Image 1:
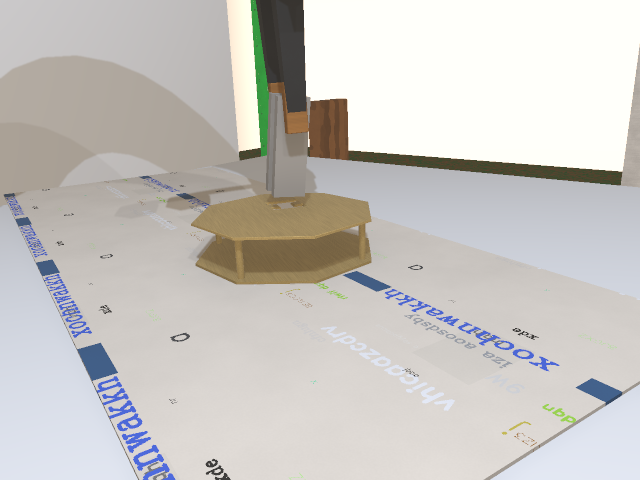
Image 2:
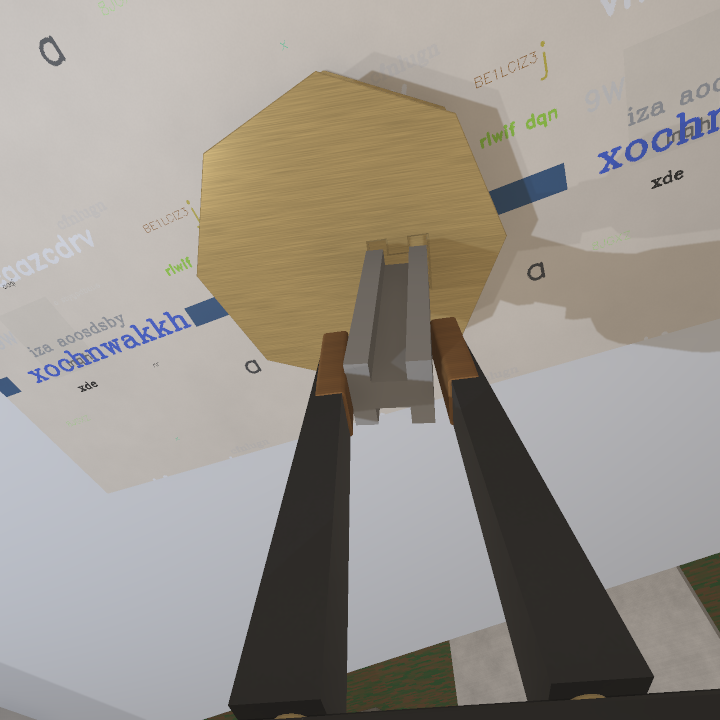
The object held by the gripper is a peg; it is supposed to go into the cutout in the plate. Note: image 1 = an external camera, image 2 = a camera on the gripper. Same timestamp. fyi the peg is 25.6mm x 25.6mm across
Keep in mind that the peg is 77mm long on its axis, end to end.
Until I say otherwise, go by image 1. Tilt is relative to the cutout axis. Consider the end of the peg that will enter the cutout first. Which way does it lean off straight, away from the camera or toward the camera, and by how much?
Away from the camera, 3.6°
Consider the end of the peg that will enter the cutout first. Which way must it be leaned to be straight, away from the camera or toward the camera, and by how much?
Toward the camera, 3.6°
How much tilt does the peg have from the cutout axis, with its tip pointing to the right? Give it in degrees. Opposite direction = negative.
-5.7
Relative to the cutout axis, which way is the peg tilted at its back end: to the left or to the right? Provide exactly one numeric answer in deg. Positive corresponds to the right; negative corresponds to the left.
5.7
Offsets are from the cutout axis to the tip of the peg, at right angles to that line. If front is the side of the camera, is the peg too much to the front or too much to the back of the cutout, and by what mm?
Too much to the front, 1.1 mm.
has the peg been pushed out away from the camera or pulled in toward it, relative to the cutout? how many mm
pulled in toward the camera, 1.1 mm
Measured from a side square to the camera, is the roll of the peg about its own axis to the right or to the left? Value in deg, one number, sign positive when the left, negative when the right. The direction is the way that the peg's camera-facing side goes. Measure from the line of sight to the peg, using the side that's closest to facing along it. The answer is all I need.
-17.1
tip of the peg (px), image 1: (284, 192)
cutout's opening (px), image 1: (285, 204)
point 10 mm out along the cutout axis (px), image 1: (284, 192)
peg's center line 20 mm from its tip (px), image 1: (286, 168)
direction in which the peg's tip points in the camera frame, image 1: [-0.07, 0.93, 0.35]
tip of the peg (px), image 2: (398, 275)
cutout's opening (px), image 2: (400, 266)
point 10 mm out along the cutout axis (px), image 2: (401, 275)
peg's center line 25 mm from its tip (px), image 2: (396, 305)
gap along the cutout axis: 10.1 mm
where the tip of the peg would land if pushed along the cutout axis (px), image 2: (397, 266)
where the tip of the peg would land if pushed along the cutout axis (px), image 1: (285, 204)
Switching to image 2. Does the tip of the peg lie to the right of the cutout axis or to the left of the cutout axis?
left
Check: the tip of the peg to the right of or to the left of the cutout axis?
left
